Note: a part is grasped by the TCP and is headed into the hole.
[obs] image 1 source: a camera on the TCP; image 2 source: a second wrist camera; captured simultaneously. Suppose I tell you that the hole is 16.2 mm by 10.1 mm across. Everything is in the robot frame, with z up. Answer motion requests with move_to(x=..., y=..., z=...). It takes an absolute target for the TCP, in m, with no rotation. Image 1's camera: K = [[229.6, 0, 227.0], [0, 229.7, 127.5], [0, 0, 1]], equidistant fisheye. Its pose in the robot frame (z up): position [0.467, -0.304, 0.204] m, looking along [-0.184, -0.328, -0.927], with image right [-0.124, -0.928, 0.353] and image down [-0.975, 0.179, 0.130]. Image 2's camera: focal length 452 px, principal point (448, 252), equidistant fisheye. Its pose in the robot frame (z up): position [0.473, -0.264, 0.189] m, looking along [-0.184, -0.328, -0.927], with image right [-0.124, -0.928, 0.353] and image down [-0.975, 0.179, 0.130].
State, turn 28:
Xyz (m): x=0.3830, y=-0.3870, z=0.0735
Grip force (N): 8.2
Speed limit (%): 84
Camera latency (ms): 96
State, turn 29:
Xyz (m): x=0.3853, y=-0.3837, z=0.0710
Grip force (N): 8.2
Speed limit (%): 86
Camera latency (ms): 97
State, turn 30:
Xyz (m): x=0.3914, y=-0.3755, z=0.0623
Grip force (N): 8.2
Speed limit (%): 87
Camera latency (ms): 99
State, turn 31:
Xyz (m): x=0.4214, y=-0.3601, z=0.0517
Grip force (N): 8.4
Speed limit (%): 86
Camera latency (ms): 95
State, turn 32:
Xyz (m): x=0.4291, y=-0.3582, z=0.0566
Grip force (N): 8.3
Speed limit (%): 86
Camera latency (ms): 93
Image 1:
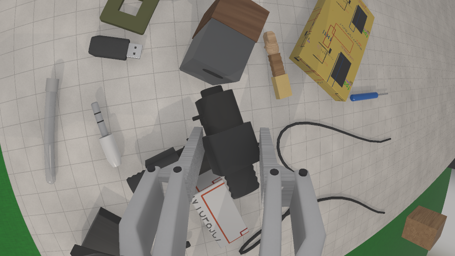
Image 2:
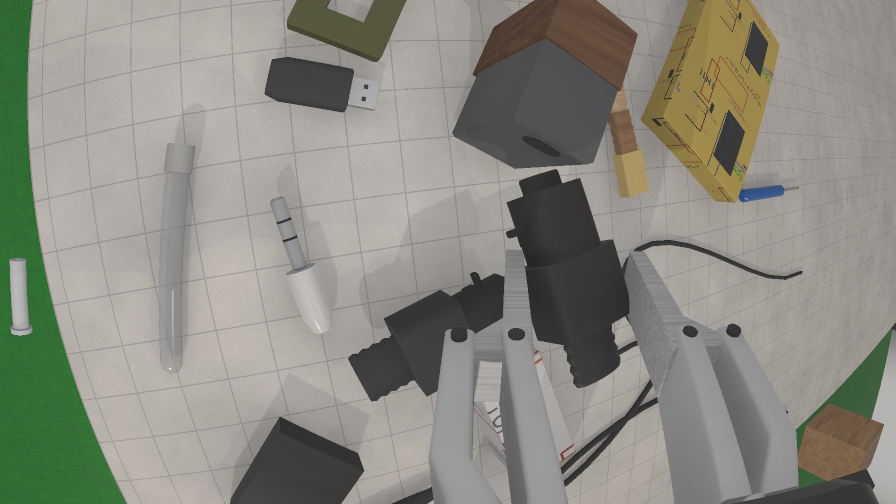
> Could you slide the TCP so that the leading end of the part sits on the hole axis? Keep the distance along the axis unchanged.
move_to(x=0.4305, y=-0.3559, z=0.0567)
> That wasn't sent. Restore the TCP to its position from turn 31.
move_to(x=0.4214, y=-0.3601, z=0.0517)
